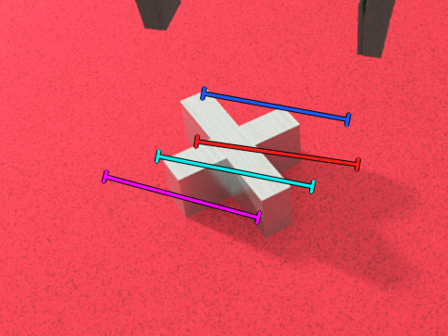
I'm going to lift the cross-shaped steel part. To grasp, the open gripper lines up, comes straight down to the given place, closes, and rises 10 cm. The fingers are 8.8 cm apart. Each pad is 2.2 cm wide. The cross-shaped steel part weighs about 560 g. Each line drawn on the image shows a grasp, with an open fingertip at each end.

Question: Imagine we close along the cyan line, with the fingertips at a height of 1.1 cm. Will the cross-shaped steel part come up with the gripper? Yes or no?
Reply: Yes
